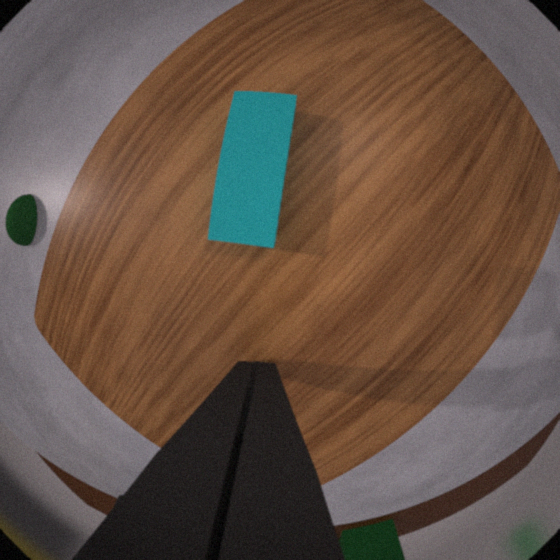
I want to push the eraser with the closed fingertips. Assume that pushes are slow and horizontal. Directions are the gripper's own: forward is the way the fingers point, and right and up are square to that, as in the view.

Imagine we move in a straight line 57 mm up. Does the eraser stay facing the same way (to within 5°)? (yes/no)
yes
